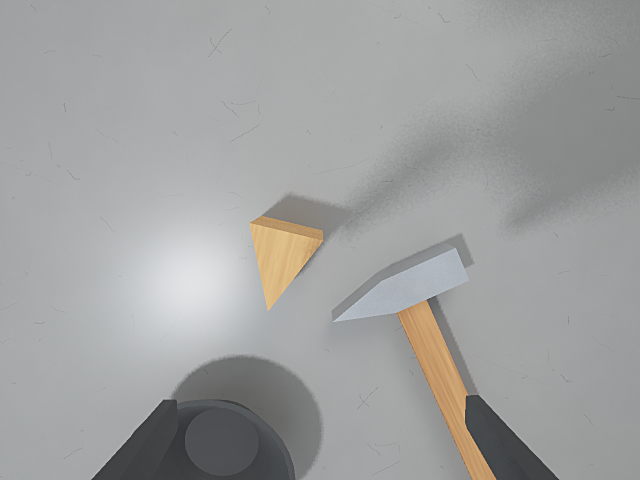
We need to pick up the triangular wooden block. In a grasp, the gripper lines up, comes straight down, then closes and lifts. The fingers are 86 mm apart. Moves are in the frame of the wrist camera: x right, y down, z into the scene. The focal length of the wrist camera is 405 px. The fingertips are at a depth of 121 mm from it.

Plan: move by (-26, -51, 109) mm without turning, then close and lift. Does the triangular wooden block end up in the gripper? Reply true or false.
true

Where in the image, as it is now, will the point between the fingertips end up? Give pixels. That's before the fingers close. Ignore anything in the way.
(275, 240)

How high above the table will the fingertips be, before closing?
22 mm

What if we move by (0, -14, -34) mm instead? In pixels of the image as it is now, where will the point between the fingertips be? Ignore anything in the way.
(322, 411)

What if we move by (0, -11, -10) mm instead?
(321, 386)

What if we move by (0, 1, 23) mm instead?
(321, 385)

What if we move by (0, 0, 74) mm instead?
(320, 345)

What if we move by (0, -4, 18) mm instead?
(321, 375)

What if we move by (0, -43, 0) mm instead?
(321, 265)

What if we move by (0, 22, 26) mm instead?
(321, 441)

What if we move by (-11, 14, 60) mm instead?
(295, 385)
